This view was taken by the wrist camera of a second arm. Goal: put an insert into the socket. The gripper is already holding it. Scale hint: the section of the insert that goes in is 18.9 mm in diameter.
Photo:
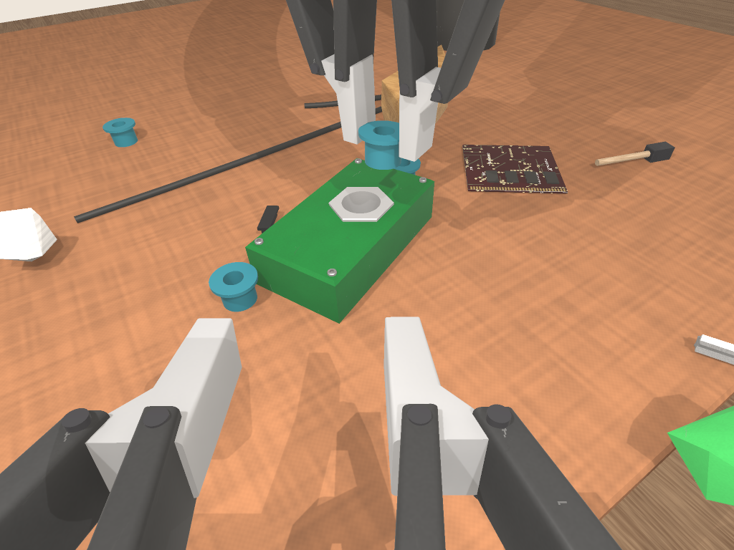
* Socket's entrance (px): (361, 202)
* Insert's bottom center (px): (382, 161)
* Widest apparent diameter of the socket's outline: 39 px
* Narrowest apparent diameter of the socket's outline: 22 px
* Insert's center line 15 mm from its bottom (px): (383, 133)
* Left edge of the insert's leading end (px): (364, 161)
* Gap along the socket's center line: 30.9 mm
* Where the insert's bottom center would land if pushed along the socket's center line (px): (383, 210)

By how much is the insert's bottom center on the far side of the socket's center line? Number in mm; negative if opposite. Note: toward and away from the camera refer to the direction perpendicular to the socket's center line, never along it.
-9.0

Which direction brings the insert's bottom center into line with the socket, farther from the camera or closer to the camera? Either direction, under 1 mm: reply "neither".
Farther

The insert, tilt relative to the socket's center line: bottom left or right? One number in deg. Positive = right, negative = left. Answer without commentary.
-3

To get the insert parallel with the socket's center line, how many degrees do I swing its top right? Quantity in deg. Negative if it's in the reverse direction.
-3
